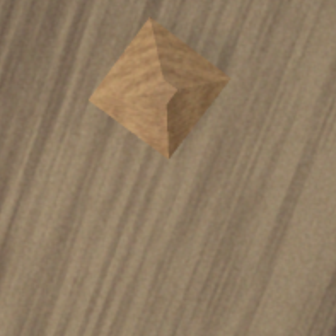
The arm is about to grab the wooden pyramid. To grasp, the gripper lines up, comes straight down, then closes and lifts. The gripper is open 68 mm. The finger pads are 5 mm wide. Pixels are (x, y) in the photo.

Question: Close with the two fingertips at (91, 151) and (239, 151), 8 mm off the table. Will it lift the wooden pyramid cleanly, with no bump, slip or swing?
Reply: No.
